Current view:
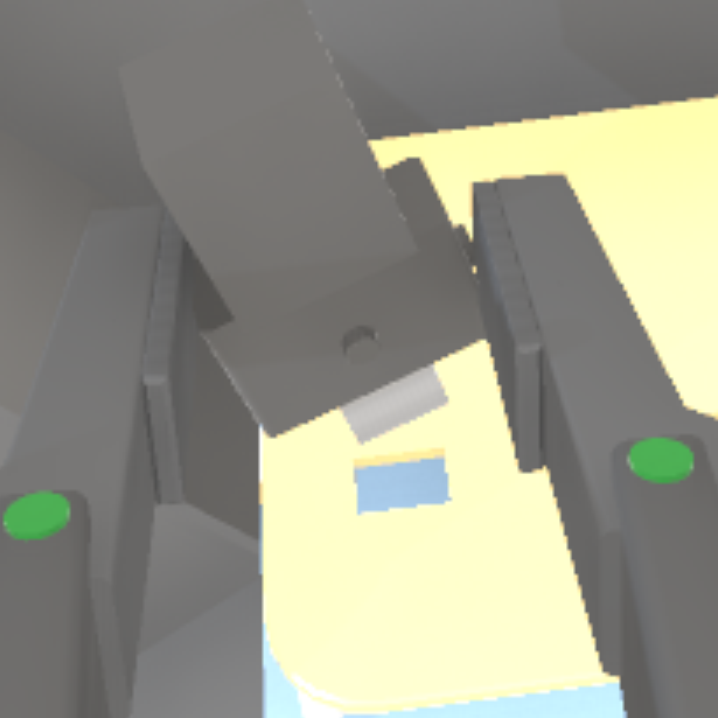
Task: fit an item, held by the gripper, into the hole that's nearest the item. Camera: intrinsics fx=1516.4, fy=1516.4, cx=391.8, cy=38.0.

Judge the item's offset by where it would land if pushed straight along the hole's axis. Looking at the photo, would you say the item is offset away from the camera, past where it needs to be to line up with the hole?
No

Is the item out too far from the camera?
No

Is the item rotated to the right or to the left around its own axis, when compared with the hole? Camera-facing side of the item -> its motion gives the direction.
right

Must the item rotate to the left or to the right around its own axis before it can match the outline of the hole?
left

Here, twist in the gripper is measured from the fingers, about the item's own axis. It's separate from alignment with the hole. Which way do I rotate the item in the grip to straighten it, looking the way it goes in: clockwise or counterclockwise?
clockwise

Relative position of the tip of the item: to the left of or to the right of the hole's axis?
right

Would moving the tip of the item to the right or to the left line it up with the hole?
left

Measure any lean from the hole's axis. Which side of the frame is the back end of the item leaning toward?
Left

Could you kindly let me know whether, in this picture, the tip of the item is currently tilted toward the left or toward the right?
The tip is tilted toward the right.

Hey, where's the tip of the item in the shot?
(396, 400)

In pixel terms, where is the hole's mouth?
(401, 480)

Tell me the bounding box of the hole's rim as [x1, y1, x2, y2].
[352, 447, 451, 514]

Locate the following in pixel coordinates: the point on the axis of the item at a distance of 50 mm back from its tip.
(230, 85)

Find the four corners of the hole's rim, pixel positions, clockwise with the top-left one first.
(352, 459), (444, 447), (451, 502), (357, 514)

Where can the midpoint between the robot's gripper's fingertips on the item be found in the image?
(334, 246)

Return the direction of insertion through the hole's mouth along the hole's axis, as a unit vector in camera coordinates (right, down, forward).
[0.09, 0.78, 0.62]

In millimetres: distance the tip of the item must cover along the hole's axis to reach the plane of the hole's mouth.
17.7 mm

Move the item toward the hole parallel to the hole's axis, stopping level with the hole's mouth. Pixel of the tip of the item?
(409, 493)

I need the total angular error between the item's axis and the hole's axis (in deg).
13 degrees

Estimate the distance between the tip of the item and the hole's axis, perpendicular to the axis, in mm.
2.2 mm
